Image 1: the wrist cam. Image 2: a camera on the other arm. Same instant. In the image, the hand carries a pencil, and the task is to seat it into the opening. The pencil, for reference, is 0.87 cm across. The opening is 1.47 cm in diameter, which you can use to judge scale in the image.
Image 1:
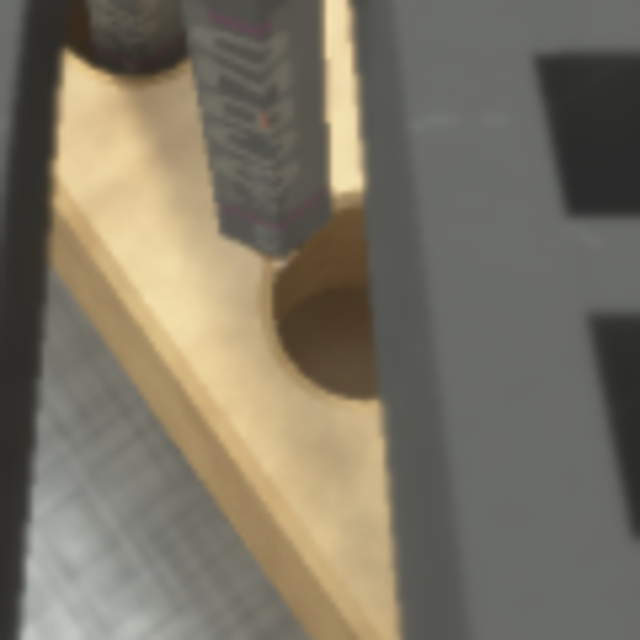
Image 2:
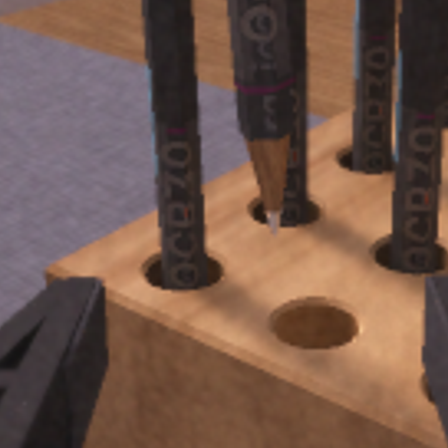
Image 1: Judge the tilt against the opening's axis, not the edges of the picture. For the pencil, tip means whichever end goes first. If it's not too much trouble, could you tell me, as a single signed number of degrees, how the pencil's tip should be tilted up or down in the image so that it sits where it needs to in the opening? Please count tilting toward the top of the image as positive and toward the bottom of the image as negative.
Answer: +3°

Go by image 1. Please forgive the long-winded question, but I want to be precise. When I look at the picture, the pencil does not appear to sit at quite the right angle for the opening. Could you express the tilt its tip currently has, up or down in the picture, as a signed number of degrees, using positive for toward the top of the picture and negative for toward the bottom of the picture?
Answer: -3°

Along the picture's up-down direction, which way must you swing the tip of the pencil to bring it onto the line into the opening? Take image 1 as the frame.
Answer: Upward

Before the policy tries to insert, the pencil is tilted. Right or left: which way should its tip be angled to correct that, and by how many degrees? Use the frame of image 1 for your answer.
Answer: Left, 3 degrees

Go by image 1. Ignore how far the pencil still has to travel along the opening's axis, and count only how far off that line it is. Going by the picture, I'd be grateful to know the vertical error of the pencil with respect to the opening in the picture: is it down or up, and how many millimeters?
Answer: Down, 0.7 mm

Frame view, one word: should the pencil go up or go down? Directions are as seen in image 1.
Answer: up

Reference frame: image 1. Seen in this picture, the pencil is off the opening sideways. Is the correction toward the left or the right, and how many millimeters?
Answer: Toward the right, 7.1 mm

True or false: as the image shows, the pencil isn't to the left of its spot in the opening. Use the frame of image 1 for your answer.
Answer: False
